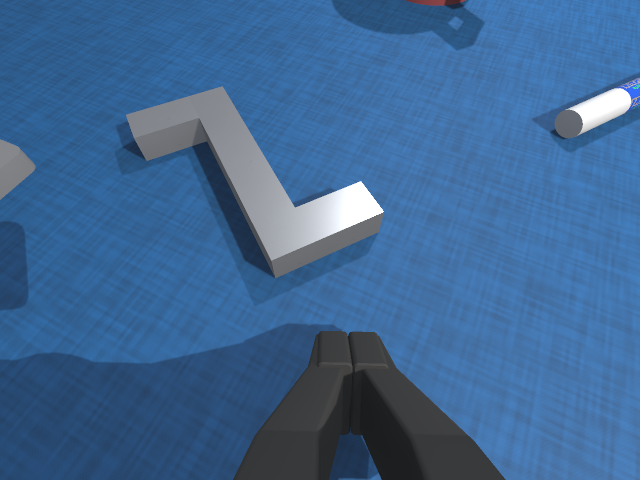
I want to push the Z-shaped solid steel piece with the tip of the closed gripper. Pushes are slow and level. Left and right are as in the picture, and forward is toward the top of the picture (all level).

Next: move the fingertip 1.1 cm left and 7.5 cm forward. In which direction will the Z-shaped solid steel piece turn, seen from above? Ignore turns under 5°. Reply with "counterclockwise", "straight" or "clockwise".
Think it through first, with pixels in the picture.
The push goes from [346, 361] to [317, 201].
In the picture, it goes mostly up.
The center of mass is at [245, 170].
The push's line passes right of the center of mass.
Pushing up, right of the center of mass, turns it counterclockwise.
Answer: counterclockwise
